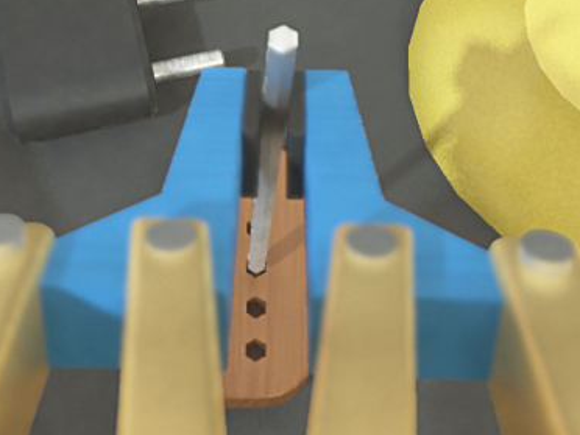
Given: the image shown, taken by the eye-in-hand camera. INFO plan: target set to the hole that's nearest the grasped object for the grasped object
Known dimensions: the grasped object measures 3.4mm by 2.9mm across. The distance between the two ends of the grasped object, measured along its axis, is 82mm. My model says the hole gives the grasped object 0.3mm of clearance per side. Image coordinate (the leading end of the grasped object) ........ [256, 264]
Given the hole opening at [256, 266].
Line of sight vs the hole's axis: 18°
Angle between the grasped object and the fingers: 57°
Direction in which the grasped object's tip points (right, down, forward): [-0.03, 0.49, 0.87]
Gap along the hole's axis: 3 mm
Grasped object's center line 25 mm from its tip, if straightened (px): [259, 214]
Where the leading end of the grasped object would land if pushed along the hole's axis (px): [255, 270]
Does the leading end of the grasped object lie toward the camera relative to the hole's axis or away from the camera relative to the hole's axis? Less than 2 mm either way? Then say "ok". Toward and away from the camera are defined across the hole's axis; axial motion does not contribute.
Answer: ok
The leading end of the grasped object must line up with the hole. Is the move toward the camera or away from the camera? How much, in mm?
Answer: 1 mm away
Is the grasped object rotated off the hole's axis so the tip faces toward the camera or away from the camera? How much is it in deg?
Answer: 1° away
